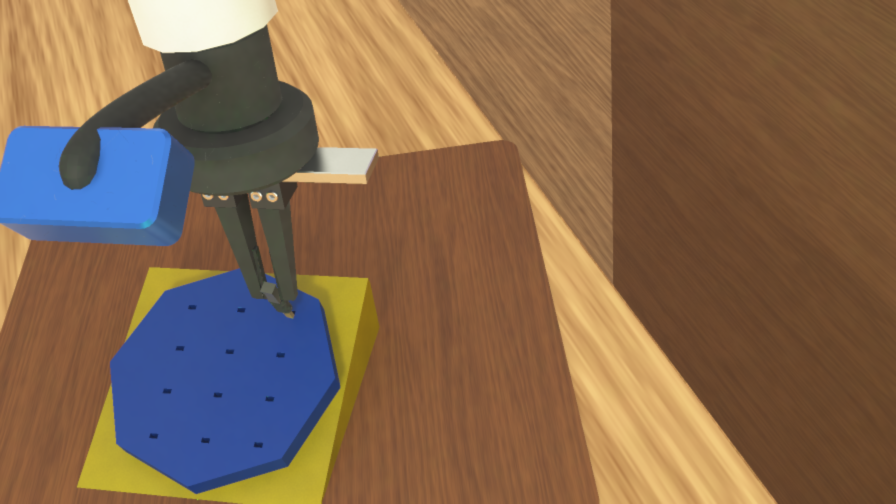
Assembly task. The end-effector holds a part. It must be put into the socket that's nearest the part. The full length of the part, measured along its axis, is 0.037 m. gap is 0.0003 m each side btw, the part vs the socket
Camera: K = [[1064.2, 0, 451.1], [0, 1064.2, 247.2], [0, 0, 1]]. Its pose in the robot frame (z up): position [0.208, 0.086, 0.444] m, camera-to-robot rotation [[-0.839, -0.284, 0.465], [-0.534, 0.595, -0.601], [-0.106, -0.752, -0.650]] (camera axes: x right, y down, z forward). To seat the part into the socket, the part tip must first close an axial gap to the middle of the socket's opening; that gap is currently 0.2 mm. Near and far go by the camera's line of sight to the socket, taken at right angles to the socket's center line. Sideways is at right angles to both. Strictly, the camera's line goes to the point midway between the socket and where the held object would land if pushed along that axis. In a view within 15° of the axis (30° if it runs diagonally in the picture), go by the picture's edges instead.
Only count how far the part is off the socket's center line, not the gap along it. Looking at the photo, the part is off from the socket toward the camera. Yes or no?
Yes
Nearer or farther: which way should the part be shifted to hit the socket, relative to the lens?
Farther
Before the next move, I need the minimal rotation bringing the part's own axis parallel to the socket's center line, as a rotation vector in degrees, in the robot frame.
[4, 0, 0]
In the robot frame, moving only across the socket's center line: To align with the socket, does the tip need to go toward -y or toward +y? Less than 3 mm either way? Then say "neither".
neither
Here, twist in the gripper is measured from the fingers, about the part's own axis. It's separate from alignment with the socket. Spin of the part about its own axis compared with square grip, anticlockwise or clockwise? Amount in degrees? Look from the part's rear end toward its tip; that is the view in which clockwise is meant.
Unclear from this view: probably between 40 deg clockwise and 2 deg clockwise. A closer look or another angle would help.
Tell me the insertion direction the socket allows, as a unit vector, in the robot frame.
[0.11, -0.28, -0.95]
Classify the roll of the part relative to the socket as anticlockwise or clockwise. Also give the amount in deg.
Hard to tell from this view: probably between 44 deg clockwise and 6 deg clockwise. A closer look or another angle would help.
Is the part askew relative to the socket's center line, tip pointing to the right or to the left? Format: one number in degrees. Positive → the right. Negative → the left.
+4
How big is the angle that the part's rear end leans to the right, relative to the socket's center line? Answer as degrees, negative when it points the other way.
-4
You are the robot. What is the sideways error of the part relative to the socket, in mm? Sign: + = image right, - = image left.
-1.1 mm
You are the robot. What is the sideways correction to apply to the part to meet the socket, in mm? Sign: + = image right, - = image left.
+1.1 mm
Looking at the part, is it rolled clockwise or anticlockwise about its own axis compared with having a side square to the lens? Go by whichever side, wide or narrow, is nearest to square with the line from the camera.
anticlockwise
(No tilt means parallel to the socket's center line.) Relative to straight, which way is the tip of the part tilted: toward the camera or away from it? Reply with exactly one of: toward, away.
away
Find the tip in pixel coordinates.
x=290, y=316
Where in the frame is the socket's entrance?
x=291, y=312
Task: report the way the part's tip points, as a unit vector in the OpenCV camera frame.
[0.19, 0.46, 0.87]
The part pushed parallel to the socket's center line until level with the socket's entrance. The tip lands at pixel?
x=290, y=316
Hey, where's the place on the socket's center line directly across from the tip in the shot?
x=290, y=312
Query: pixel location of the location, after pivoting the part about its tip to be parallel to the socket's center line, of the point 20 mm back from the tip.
x=280, y=298
